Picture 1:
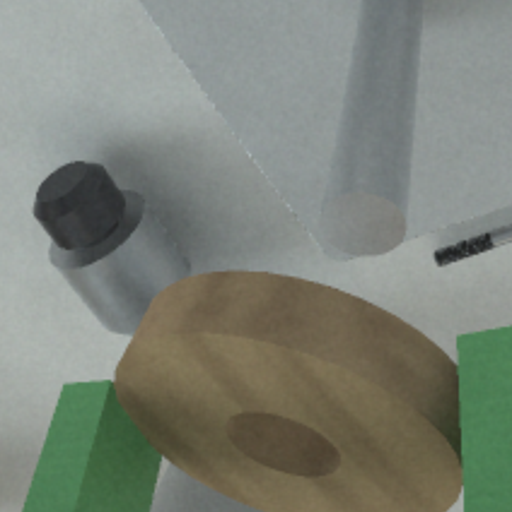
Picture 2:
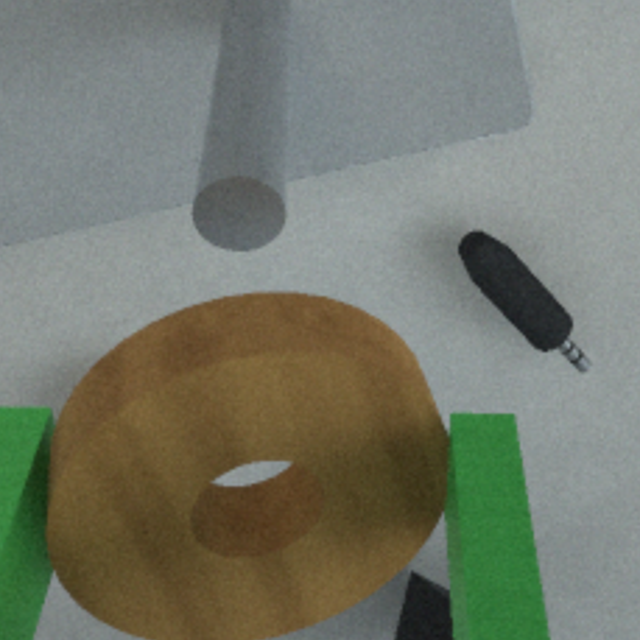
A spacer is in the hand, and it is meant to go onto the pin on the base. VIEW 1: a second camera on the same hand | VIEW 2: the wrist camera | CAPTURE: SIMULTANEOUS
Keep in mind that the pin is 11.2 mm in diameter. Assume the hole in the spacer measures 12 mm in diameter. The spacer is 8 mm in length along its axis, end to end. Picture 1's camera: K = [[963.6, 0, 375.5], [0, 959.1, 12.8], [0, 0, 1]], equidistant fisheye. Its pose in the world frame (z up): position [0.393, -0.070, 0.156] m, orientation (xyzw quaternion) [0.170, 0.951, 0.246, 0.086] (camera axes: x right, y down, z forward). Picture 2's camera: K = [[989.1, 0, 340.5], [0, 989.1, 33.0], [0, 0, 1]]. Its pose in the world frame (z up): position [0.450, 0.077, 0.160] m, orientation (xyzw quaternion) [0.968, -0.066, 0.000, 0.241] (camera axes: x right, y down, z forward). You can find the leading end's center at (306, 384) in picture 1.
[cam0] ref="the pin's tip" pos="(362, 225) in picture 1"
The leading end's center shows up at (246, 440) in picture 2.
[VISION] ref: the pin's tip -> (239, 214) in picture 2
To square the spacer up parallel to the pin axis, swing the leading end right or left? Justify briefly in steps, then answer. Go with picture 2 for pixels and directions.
Leading end at (246, 440)
10 mm back along its center line: (262, 531)
If it were straight, that would be at (240, 537)
The difference has a component of 21.4 px right
At about 11.61 px/mm, that's 21.4 / 11.61 = 1.8 mm
Its tail end leans asin(1.8 / 10) = 10° that way, so its leading end points left
So: right
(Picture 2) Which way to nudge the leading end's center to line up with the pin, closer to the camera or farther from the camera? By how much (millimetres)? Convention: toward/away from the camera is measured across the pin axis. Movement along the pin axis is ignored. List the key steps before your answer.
Picture 2: leading end at (246, 440), pin at (239, 214)
Picture 1: leading end at (306, 384), pin at (362, 225)
Let g be the gap along the axis, d the offset away from picture 2's camera, and s the offset to the right in picture 2
s ≈ 2.7 mm
In picture 2 it looks 21.0 mm out along the axis: 0.62 g + 0.78 d - 0.01 s = 21.0
In picture 1 it looks 17.4 mm out along the axis: 0.68 g - 0.71 d + 0.18 s = 17.4
Solving: g = 29.0 mm, d = 3.9 mm
So: 3.9 mm closer
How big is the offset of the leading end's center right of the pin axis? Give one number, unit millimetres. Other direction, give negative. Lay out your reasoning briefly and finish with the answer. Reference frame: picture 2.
Leading end at (246, 440), pin at (239, 214)
Gap along the axis ≈ 28.9 mm
Pushed straight on, it lands at (259, 242)
Its miss has a component of 22.3 px right
Scale that way ≈ 8.36 px/mm
Offset = 22.3 / 8.36 = 2.7 mm
So: 2.7
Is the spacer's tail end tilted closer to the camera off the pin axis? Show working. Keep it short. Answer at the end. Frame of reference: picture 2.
Leading end at (246, 440)
10 mm back along its center line: (262, 531)
If it were straight, that would be at (240, 537)
The difference has a component of 4.1 px closer to the camera
At about 7.54 px/mm, that's 4.1 / 7.54 = 0.5 mm
Its tail end leans asin(0.5 / 10) = 3° that way, so its leading end points farther from the camera
So: yes
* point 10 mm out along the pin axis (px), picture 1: (355, 281)
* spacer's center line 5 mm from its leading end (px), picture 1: (291, 423)
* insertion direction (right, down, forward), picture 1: [0.08, -0.50, 0.86]
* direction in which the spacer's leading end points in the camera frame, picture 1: [0.25, -0.55, 0.80]
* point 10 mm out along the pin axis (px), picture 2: (233, 271)
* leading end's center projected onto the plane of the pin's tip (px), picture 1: (337, 203)
